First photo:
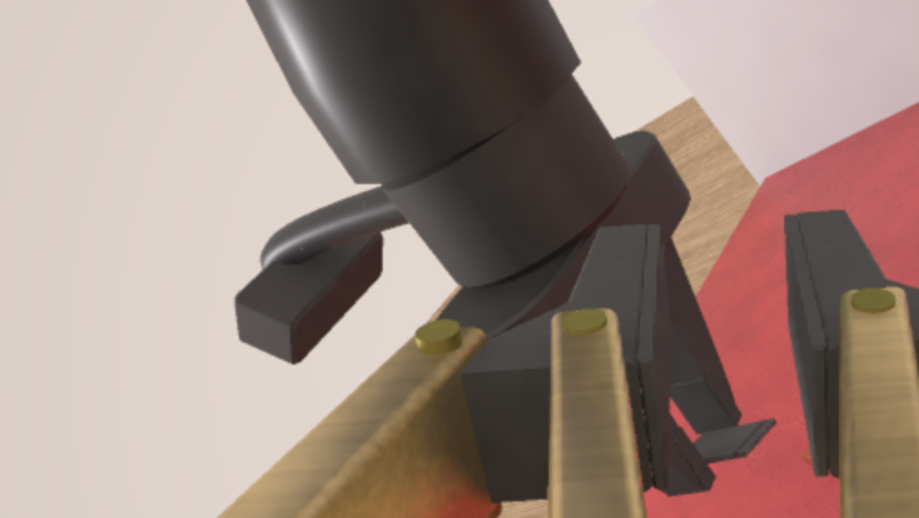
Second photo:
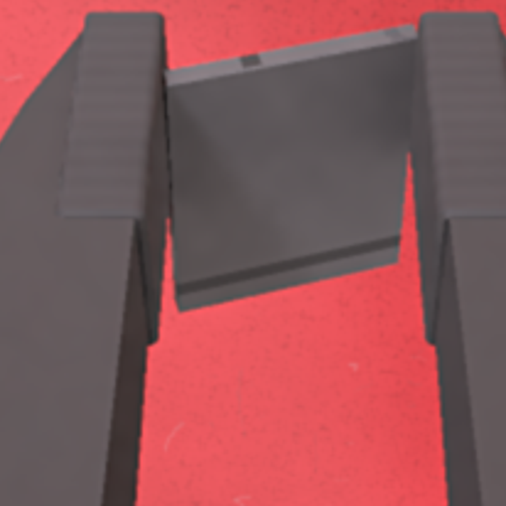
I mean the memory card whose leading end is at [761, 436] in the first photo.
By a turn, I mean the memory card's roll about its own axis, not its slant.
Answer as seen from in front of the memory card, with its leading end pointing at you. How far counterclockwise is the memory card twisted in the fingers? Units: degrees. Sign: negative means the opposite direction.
-17
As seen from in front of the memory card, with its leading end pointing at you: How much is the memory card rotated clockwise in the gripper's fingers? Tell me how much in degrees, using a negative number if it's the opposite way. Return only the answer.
+17
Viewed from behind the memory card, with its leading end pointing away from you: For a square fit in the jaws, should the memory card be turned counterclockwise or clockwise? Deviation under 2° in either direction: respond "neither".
Clockwise
